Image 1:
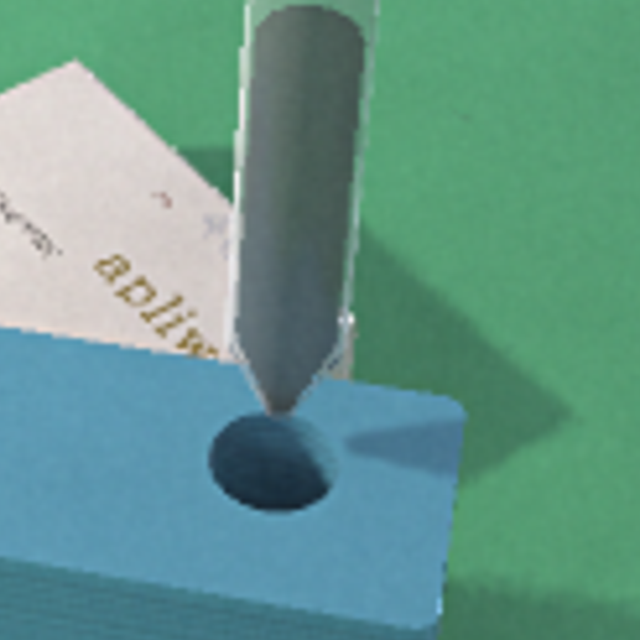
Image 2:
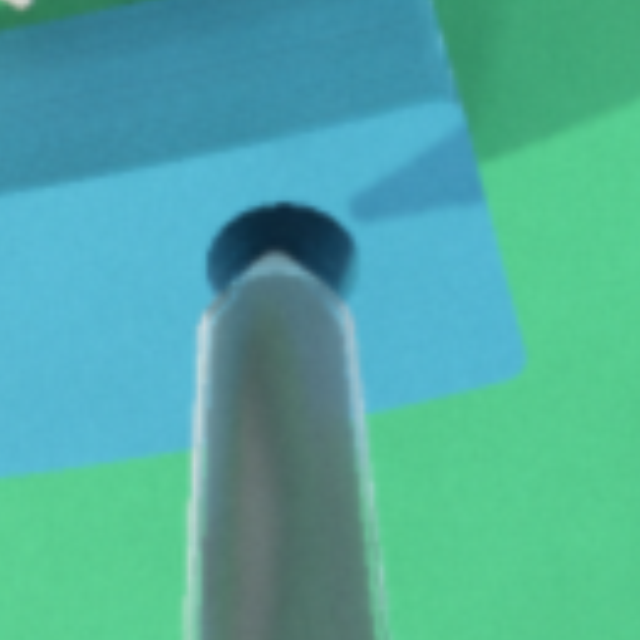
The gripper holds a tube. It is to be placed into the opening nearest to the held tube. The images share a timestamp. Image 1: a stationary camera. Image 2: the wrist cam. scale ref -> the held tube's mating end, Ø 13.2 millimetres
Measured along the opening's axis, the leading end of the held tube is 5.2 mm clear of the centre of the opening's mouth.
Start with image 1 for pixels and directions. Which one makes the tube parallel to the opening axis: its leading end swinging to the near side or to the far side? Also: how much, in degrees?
0°

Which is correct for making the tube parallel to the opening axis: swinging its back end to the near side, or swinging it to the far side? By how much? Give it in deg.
0°

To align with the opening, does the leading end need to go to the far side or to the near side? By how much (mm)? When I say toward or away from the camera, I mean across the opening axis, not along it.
3 mm to the near side

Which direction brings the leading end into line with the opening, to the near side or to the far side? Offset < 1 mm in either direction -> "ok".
near side

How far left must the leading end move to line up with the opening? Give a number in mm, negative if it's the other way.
0

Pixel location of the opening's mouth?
(274, 461)

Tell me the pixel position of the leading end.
(279, 409)

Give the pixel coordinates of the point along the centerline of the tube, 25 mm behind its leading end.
(292, 251)

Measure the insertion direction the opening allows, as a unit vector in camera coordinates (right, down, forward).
[0.03, 0.79, 0.61]

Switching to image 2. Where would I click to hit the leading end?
(274, 268)

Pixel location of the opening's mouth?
(283, 267)

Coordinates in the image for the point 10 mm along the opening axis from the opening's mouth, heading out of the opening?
(284, 321)

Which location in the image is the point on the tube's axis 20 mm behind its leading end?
(278, 389)

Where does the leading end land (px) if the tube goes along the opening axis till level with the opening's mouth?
(274, 241)

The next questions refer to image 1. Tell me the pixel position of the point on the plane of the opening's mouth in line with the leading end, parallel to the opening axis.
(277, 440)
